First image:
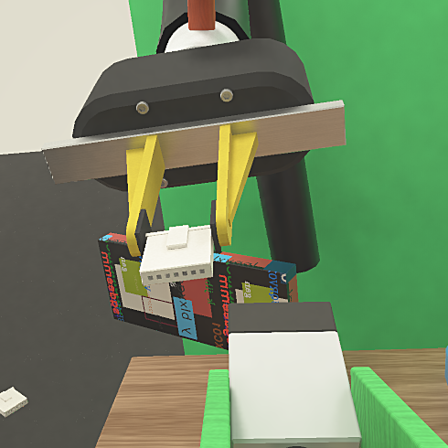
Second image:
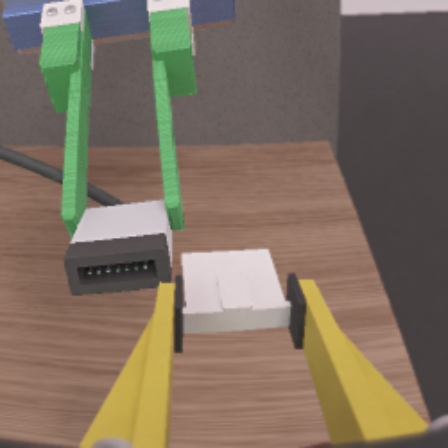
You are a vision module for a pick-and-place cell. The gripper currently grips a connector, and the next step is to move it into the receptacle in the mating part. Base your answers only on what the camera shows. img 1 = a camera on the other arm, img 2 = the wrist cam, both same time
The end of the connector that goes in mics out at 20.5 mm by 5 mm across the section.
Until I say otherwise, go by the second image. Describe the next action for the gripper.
Swing the connector's back end 10 degrees nearer to the camera, pivoting on its leading end. Turn it 7 degrees anticlockwise, as seen from its back end. Move the connector 27 mm to the left and 10 mm further from the camera. Then guide it straight in.
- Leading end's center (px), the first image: (176, 274)
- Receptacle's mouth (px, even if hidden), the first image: (278, 317)
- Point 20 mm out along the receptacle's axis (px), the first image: (272, 269)
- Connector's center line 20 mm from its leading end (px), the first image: (180, 242)
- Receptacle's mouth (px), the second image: (117, 272)
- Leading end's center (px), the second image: (225, 259)
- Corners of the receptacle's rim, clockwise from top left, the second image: (76, 267), (154, 259), (157, 277), (80, 285)
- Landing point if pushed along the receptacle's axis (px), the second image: (221, 240)
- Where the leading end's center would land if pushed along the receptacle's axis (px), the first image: (173, 304)
